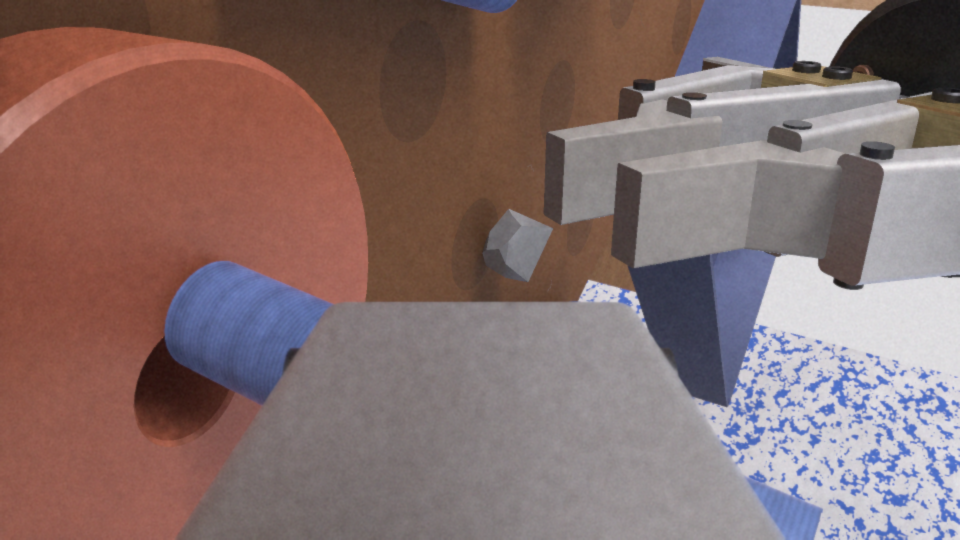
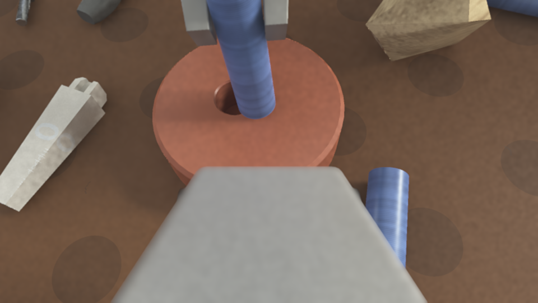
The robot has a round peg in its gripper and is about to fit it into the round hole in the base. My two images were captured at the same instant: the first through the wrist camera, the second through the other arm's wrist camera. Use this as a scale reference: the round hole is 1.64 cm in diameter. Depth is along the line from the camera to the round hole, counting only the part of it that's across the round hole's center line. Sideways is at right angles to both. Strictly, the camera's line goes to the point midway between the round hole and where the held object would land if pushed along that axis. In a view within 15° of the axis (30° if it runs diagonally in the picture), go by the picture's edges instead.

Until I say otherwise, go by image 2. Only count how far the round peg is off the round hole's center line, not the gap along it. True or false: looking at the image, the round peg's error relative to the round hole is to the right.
True
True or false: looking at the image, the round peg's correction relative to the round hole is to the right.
False
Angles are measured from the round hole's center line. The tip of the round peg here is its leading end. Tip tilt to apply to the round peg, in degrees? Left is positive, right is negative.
+3°
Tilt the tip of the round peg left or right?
Left
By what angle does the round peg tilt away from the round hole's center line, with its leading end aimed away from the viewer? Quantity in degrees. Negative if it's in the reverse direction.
-2
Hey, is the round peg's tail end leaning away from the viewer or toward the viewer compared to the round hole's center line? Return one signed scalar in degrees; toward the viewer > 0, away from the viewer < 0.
-2
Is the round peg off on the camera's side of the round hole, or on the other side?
the camera's side
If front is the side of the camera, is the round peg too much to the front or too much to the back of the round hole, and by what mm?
Too much to the front, 5 mm.
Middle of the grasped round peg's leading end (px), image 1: (211, 314)
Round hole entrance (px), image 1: (192, 381)
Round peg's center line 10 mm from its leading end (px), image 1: (268, 340)
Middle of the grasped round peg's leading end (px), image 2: (256, 103)
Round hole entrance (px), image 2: (235, 96)
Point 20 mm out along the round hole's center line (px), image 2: (228, 61)
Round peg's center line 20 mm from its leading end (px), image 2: (248, 67)
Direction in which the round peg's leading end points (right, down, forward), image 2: [0.10, 0.49, 0.87]
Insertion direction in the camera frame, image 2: [0.04, 0.47, 0.88]
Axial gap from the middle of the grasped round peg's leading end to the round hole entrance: 1 mm
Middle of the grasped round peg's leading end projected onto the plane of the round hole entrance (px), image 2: (256, 104)
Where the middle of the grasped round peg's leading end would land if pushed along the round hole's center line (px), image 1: (207, 312)
